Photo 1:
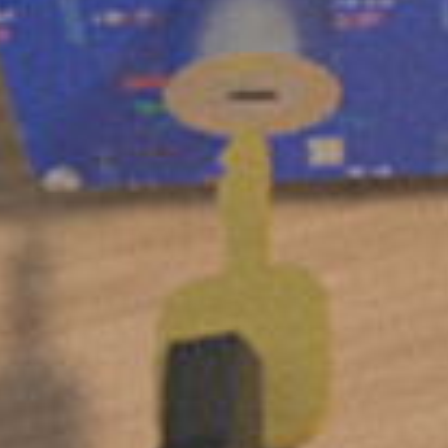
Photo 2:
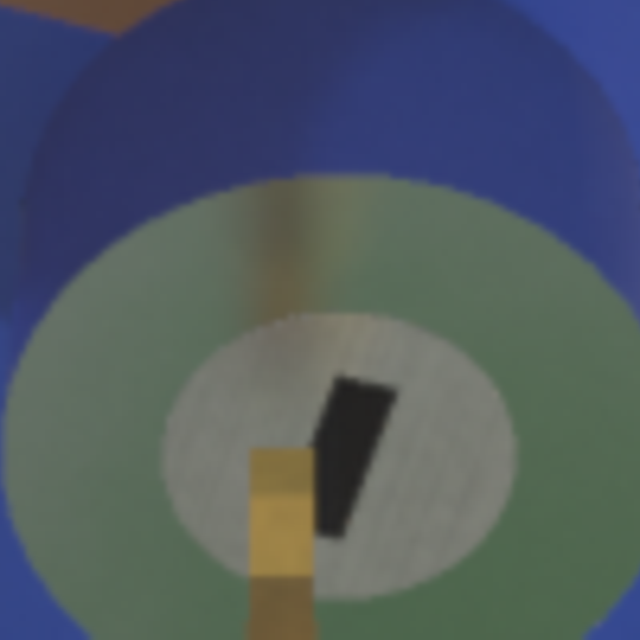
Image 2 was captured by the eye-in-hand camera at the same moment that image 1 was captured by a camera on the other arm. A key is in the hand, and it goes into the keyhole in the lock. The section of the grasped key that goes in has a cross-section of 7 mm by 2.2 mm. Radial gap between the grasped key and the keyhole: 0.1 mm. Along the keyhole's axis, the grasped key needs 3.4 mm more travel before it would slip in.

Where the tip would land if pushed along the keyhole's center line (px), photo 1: (242, 104)
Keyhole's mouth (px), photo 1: (251, 95)
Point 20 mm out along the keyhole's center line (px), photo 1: (253, 228)
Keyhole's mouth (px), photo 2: (339, 457)
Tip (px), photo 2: (281, 471)
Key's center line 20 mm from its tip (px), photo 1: (242, 261)
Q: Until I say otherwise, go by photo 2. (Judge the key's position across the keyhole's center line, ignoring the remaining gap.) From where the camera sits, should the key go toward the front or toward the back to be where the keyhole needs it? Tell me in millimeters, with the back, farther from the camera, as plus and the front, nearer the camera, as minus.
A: +2 mm
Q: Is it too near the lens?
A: Yes
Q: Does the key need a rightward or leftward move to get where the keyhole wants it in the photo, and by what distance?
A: Rightward, 2 mm
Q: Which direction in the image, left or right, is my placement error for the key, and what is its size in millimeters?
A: Left, 2 mm
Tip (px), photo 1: (242, 126)
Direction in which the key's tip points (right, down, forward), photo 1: [-0.03, -0.78, 0.63]
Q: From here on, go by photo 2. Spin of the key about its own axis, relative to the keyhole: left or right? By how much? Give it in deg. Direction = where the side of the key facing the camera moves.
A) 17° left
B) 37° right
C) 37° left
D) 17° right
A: A
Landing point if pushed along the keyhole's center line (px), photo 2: (281, 408)
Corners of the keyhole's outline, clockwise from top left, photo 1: (225, 92), (277, 90), (277, 98), (226, 100)
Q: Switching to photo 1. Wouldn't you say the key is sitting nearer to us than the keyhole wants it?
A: No
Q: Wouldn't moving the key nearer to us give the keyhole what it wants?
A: Yes
